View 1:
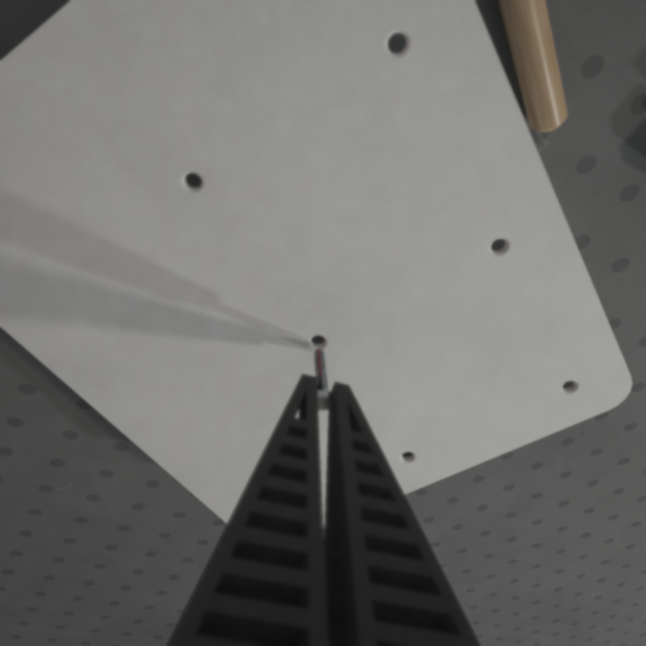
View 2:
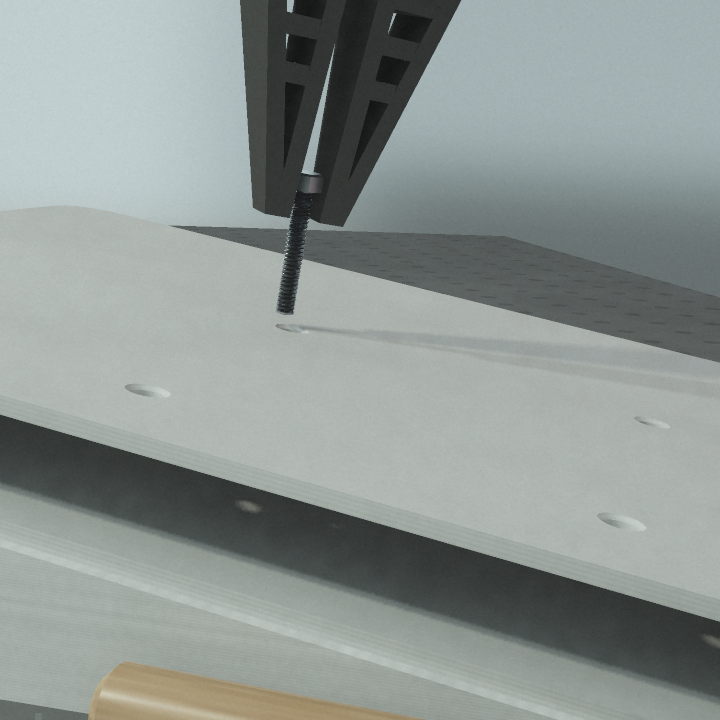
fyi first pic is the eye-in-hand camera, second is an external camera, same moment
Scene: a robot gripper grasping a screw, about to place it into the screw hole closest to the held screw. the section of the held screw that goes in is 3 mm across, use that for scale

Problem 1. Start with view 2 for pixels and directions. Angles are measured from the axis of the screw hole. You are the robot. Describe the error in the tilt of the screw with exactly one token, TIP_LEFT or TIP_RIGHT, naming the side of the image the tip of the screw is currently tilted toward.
TIP_RIGHT
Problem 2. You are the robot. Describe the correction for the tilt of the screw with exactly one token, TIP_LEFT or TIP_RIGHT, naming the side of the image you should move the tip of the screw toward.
TIP_LEFT
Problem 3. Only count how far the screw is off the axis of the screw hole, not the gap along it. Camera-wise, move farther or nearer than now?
Nearer
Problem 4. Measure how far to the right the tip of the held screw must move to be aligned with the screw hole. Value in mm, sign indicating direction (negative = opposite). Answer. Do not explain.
1.6
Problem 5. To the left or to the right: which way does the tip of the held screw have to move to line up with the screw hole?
right
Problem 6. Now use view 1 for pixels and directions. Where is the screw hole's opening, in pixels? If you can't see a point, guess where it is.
[318, 342]
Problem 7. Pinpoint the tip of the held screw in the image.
[319, 352]
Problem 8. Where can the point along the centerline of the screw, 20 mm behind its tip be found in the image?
[323, 400]
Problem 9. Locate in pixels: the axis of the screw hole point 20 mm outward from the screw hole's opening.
[318, 388]
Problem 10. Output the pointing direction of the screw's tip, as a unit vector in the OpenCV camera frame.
[-0.06, -0.55, 0.83]
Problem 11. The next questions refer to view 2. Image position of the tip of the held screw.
[284, 312]
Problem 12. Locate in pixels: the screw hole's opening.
[292, 328]
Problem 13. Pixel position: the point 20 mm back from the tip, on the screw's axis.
[305, 180]
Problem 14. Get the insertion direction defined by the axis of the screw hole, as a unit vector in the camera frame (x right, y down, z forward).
[-0.20, 0.96, 0.21]
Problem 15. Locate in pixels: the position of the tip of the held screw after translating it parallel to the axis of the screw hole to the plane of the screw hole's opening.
[282, 324]
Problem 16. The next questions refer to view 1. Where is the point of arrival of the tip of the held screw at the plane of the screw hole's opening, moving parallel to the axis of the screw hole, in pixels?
[319, 348]
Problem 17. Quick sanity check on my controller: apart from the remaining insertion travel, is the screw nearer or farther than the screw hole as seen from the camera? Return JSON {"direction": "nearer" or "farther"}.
{"direction": "farther"}
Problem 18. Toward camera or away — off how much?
2.1 mm away from the camera.
